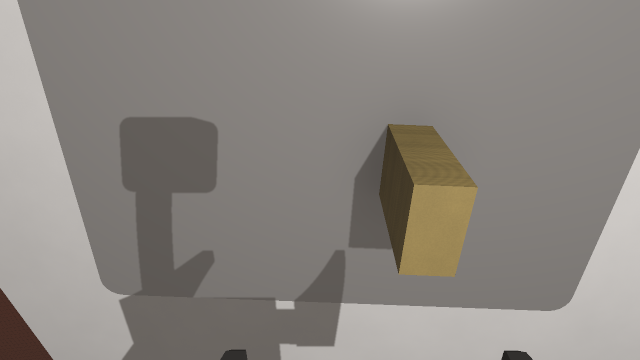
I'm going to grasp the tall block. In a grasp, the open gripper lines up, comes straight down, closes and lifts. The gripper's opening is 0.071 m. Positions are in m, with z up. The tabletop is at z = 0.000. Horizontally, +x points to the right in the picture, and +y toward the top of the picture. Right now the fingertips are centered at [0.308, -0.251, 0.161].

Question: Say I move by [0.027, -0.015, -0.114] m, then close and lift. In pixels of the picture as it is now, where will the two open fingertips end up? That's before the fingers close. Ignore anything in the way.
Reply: [334, 201] and [460, 201]

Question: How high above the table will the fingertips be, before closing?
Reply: 0.047 m

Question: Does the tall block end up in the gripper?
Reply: Yes

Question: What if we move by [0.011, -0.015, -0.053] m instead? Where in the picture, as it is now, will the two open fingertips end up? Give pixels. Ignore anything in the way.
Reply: [299, 272] and [468, 272]

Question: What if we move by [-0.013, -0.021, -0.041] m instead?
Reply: [237, 303] and [414, 304]

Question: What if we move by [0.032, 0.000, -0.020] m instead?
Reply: [355, 306] and [575, 306]

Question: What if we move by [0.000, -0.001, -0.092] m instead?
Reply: [281, 197] and [425, 197]
